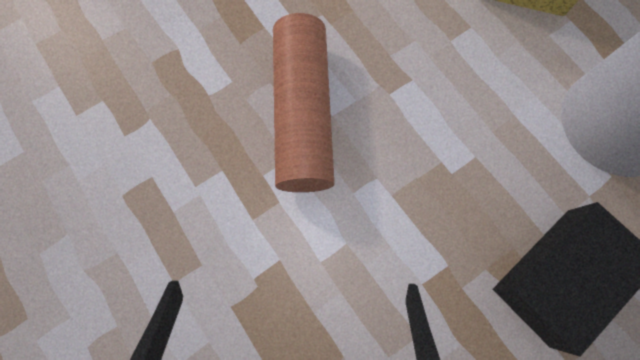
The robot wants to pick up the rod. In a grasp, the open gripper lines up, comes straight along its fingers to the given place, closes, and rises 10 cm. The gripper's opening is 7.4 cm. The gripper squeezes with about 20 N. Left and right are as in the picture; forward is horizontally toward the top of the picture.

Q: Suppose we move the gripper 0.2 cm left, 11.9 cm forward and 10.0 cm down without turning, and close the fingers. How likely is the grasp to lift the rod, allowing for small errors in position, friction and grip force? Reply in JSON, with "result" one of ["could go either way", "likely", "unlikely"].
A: {"result": "likely"}

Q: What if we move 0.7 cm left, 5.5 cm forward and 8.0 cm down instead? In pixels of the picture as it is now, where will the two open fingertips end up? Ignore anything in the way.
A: (228, 184) and (359, 185)

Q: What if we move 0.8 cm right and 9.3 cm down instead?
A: (254, 285) and (386, 286)

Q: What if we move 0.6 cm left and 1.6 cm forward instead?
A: (166, 239) and (385, 241)

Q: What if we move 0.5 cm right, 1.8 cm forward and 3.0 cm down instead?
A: (222, 243) and (401, 245)

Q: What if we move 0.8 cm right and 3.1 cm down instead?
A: (227, 286) and (409, 289)

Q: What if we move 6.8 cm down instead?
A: (230, 285) and (378, 287)

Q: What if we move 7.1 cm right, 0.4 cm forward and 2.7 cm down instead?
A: (383, 277) and (570, 280)
